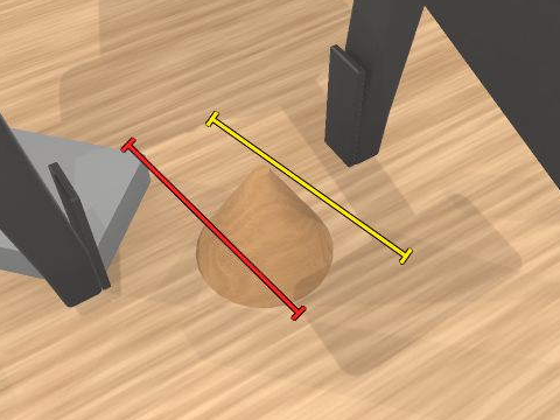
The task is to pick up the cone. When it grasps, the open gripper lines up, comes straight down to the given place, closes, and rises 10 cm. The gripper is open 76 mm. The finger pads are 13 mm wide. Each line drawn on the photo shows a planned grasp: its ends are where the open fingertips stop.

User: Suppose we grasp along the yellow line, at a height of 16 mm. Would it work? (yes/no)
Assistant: no
